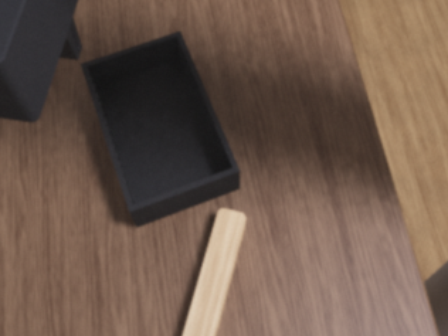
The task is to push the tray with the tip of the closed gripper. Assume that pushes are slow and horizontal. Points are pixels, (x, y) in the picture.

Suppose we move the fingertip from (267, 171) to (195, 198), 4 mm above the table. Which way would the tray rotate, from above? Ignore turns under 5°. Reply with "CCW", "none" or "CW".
CW
